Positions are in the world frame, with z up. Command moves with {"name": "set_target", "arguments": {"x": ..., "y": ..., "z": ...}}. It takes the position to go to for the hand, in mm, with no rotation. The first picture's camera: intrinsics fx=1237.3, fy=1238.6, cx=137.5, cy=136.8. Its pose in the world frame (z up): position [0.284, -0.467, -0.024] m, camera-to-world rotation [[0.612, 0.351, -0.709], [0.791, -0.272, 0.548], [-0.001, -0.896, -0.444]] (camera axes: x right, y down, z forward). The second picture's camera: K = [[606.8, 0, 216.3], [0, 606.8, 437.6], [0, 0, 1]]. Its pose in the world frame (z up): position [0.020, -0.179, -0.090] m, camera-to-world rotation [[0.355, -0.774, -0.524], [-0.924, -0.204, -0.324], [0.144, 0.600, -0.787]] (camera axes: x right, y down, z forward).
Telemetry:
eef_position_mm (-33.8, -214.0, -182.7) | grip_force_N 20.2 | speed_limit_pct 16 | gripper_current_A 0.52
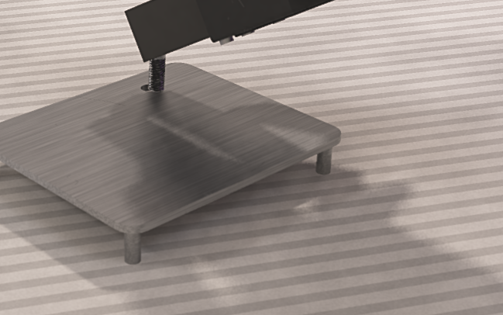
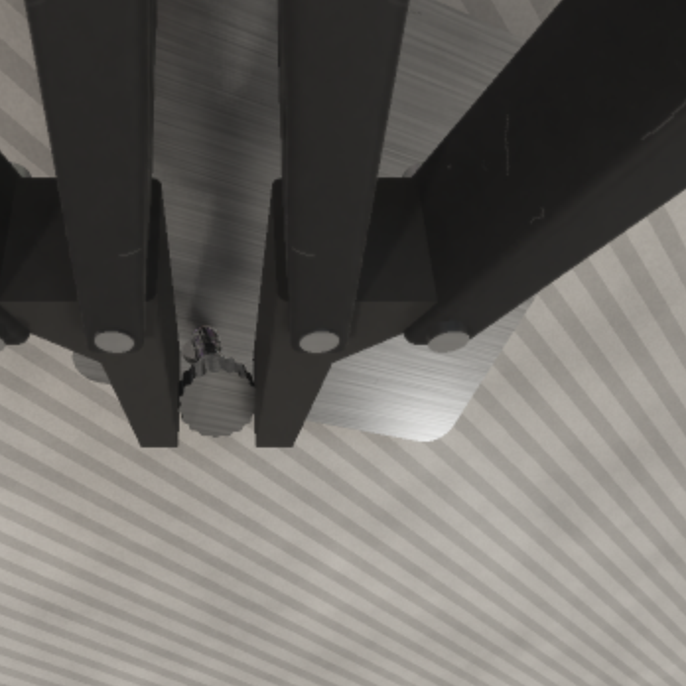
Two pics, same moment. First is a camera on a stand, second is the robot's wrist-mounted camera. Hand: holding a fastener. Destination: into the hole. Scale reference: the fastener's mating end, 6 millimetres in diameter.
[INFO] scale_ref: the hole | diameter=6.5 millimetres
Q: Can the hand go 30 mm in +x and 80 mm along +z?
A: {"name": "set_target", "arguments": {"x": -3.8, "y": -214.0, "z": -102.7}}

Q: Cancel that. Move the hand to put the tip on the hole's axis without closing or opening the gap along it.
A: {"name": "set_target", "arguments": {"x": -37.9, "y": -213.7, "z": -182.7}}
